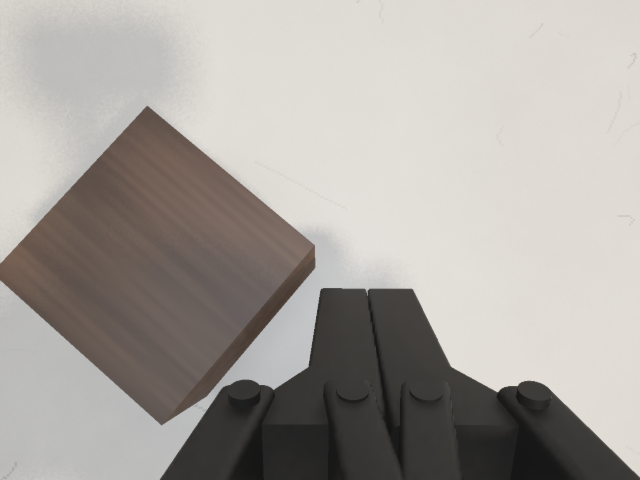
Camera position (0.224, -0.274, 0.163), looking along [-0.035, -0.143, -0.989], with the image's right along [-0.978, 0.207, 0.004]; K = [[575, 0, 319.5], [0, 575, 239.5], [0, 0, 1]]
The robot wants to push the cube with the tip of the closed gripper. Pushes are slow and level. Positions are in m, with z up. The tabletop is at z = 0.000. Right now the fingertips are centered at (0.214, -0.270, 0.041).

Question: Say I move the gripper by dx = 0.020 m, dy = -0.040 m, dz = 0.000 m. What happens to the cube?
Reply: It slides, and turns counterclockwise by about 45° (seen from above).

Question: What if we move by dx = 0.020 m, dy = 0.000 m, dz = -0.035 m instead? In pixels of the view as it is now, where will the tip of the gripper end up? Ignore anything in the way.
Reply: (282, 347)

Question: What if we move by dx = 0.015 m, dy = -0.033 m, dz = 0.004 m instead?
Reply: (263, 192)
